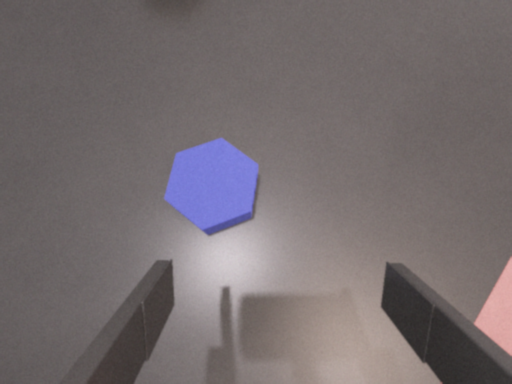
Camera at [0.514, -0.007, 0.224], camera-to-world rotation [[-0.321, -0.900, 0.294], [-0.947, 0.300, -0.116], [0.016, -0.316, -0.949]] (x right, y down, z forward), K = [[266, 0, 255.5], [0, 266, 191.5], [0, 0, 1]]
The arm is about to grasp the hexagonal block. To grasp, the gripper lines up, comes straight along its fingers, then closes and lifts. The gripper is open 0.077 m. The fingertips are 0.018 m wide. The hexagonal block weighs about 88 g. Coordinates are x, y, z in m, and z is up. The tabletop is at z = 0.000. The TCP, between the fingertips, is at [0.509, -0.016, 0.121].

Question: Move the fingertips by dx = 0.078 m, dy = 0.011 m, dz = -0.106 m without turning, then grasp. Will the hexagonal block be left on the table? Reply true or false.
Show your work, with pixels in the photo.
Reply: Open fingertips: [173, 191] and [267, 192]
Their height above the table: 0.015 m
Way in: a finger hits the hexagonal block at [168, 201].
Answer: true

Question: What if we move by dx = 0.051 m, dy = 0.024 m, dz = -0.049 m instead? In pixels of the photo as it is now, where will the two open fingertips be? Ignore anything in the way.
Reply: [136, 208] and [268, 210]

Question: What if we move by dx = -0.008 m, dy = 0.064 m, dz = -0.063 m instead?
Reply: [94, 334] and [233, 336]

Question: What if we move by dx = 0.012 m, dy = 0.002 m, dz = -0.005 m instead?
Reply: [165, 251] and [359, 254]

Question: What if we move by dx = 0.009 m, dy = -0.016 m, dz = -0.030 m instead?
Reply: [217, 251] and [374, 253]
